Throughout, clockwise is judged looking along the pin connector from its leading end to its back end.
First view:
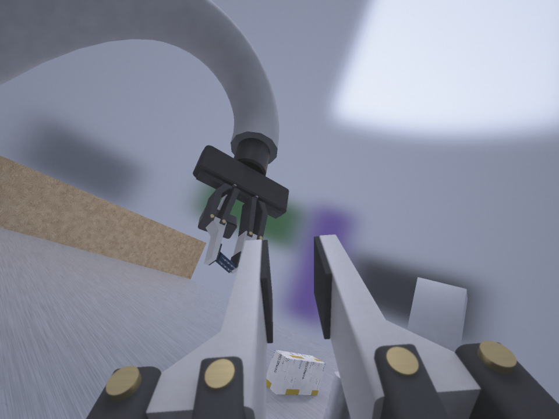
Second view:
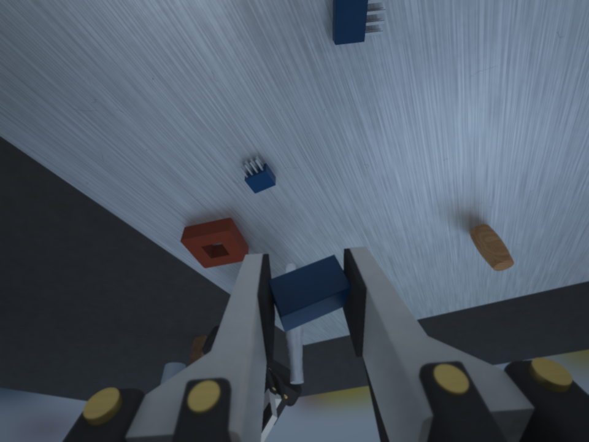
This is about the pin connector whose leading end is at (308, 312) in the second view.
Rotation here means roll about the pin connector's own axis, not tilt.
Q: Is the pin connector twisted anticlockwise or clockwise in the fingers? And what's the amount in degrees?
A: clockwise, 19 degrees
